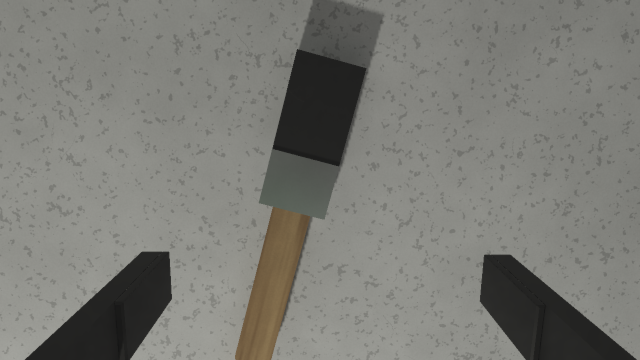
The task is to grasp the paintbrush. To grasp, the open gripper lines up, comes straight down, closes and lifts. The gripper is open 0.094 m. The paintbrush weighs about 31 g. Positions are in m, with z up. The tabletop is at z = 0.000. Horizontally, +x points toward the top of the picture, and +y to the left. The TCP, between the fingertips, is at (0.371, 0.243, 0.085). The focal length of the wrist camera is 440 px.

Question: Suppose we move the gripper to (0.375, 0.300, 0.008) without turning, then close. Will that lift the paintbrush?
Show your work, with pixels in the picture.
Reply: Open fingertips: (102, 200) and (302, 203)
Their height above the table: 0.008 m
Way in: a finger hits the paintbrush at (306, 190).
Answer: No
